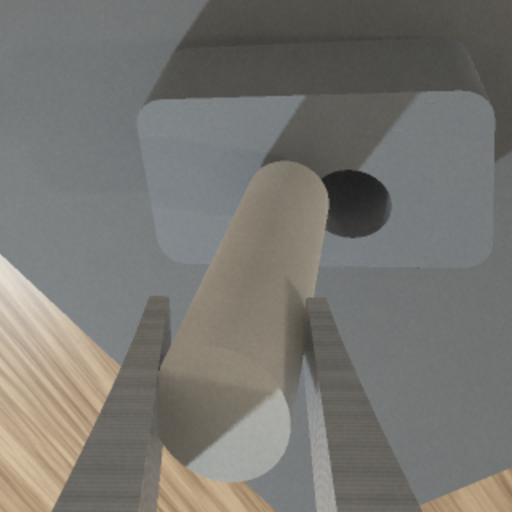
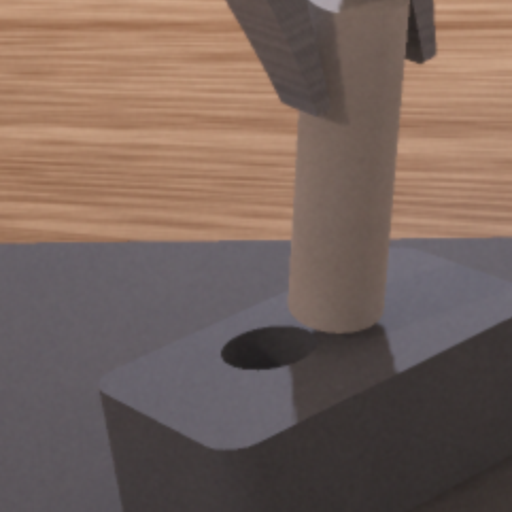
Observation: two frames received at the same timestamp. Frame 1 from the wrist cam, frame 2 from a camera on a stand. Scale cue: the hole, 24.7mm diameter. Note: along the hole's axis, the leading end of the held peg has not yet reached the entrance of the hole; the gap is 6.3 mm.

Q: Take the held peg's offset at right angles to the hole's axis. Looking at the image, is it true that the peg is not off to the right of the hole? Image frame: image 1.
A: Yes

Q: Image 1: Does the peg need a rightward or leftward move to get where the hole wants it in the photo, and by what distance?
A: Rightward, 18.6 mm

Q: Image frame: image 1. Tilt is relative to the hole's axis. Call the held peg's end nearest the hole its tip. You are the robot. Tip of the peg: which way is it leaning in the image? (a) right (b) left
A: a

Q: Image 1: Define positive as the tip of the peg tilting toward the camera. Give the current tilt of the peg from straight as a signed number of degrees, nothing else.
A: -13.2

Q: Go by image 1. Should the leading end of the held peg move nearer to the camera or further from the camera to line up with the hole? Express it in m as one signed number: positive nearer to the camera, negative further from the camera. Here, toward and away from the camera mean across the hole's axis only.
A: -0.0042
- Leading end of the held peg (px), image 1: (287, 200)
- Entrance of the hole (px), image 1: (350, 204)
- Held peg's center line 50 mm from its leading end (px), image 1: (257, 292)
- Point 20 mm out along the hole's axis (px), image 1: (351, 250)
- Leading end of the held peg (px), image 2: (335, 305)
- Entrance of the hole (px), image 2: (269, 347)
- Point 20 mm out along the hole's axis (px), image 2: (257, 276)
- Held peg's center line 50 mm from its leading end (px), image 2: (347, 133)
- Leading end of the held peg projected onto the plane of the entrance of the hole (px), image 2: (339, 328)
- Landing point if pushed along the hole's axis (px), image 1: (288, 187)
